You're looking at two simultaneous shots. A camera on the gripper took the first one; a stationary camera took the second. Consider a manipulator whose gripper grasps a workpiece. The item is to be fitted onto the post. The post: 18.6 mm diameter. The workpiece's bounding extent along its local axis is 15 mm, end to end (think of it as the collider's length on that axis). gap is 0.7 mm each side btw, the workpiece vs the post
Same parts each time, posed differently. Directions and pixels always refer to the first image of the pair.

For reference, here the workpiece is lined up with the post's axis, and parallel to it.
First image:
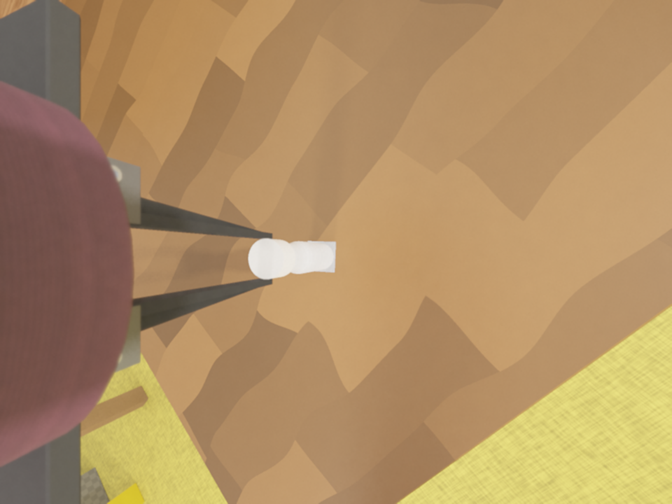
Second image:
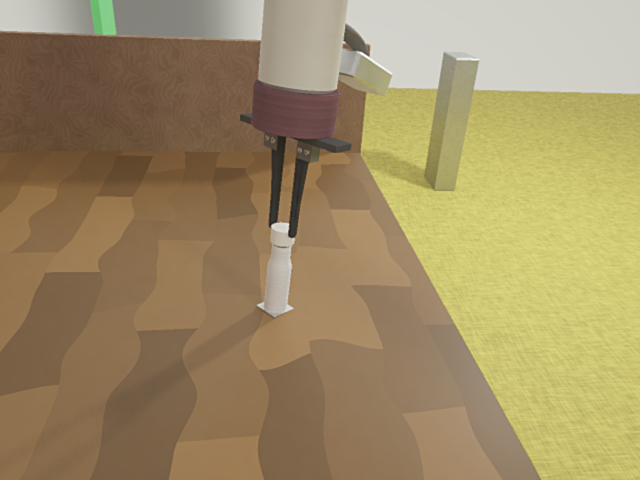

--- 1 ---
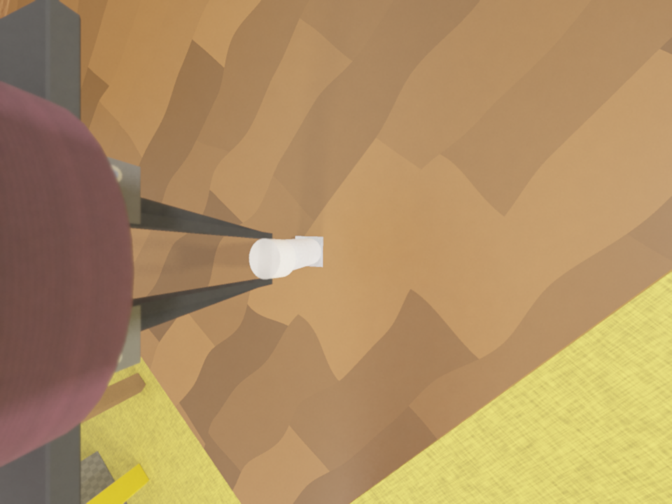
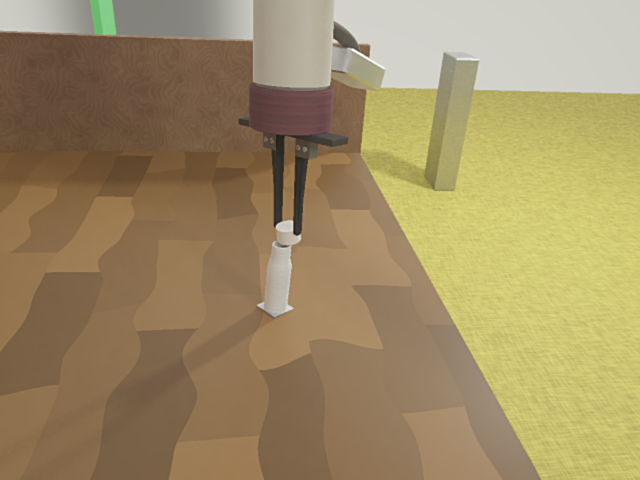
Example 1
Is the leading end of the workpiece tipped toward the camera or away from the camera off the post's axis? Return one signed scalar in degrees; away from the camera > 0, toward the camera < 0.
-10
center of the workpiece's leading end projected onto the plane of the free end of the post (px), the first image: (282, 257)
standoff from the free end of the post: 2 mm

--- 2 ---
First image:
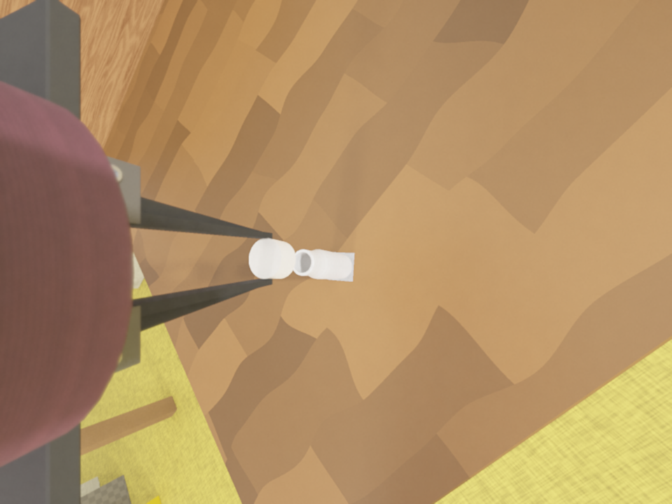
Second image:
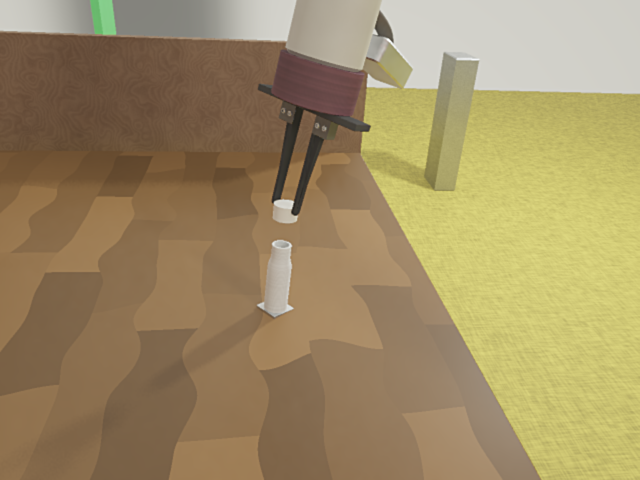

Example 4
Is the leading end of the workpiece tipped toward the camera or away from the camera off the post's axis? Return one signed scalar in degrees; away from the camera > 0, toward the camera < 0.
0
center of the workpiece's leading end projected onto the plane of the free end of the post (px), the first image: (302, 262)
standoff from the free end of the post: 27 mm
